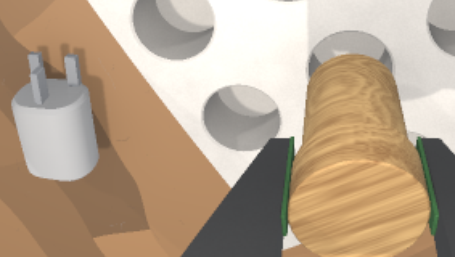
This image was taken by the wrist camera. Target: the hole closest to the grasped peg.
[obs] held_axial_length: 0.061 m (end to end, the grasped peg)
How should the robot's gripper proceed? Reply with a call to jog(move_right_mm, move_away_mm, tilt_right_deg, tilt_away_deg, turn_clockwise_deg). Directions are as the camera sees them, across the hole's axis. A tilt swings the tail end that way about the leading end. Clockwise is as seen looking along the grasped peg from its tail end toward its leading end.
jog(0.0, 0.0, 0, 0, 0)
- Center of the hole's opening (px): (350, 71)
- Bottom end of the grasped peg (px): (352, 94)
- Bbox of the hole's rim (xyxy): [308, 32, 392, 107]
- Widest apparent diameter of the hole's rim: 85 px
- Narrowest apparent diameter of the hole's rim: 74 px
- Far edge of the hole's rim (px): (352, 107)
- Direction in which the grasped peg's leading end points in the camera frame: [0.00, -0.62, 0.79]
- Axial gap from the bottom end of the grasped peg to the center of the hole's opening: 17.4 mm
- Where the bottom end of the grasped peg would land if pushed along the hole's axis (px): (350, 71)
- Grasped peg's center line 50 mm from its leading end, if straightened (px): (357, 190)
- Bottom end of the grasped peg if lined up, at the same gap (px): (352, 94)
